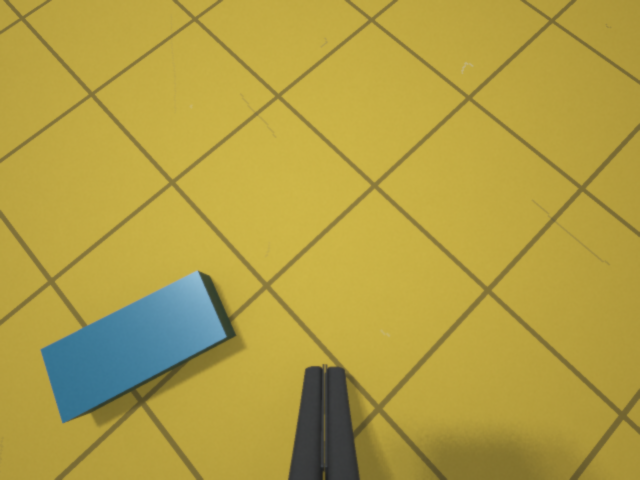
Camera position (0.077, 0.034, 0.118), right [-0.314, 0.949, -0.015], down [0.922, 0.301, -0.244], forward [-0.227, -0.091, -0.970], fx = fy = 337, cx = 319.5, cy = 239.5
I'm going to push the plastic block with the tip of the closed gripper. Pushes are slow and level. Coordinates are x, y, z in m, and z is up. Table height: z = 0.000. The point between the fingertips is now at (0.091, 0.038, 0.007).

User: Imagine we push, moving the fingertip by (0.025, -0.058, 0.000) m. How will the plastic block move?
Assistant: It slides, and turns clockwise by about 10° (seen from above).

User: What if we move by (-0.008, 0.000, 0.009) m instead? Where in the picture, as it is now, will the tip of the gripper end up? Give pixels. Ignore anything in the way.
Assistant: (333, 350)

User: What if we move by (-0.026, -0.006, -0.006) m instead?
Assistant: (330, 290)

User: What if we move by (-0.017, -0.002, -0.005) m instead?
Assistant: (335, 320)

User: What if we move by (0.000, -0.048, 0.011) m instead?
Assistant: (166, 324)
